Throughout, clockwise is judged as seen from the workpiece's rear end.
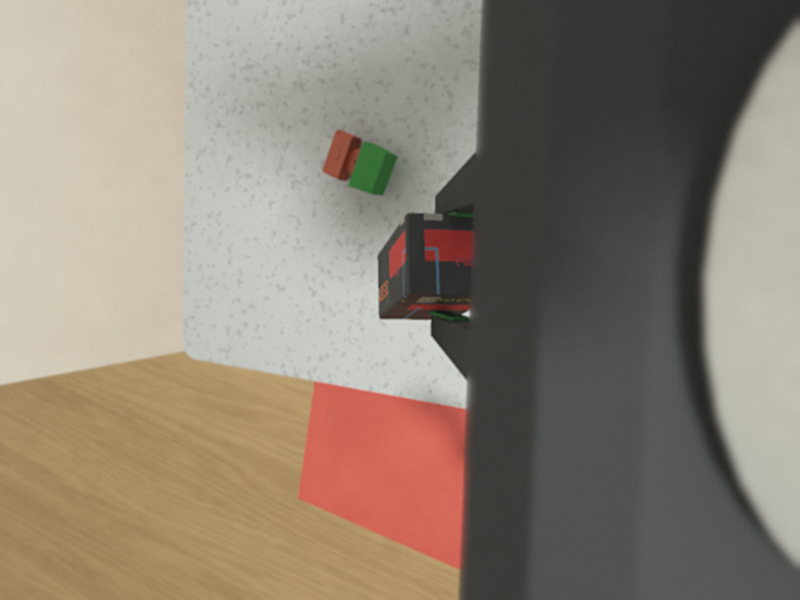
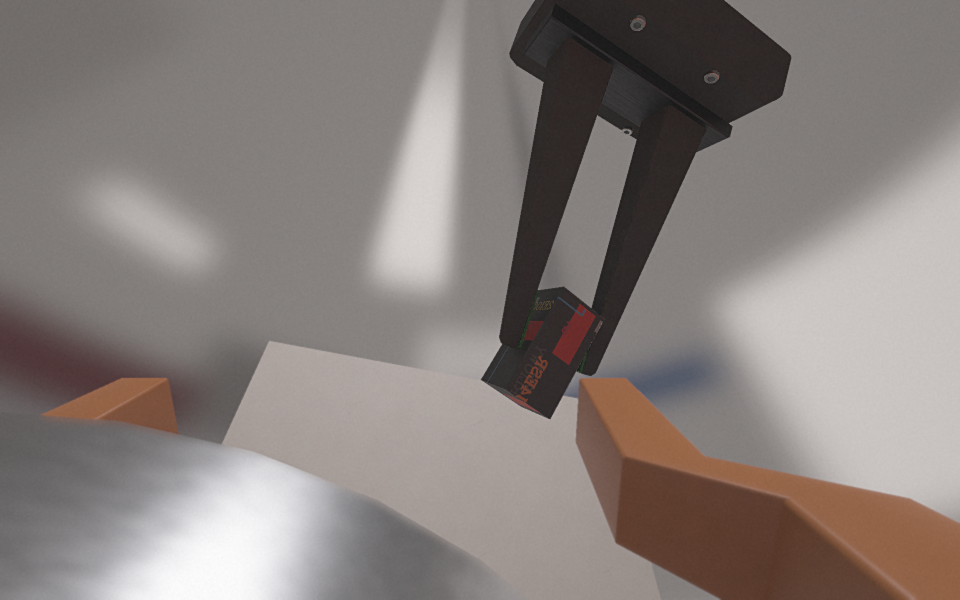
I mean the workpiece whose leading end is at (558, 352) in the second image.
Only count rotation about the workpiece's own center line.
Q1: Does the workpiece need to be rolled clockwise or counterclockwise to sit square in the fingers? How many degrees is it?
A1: clockwise, 14°
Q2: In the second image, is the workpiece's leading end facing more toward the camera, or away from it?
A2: toward
